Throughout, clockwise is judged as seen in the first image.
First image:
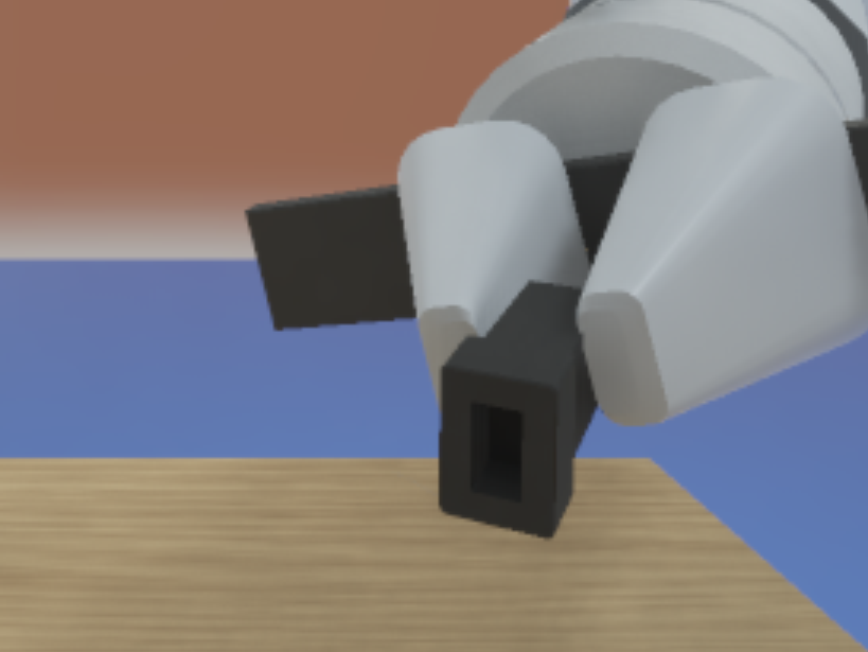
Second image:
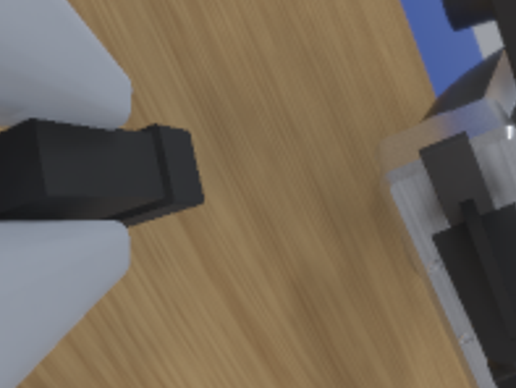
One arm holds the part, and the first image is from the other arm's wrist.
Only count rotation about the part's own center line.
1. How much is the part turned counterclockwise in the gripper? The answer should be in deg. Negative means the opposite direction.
-15
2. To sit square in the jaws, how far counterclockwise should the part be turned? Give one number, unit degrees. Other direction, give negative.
15
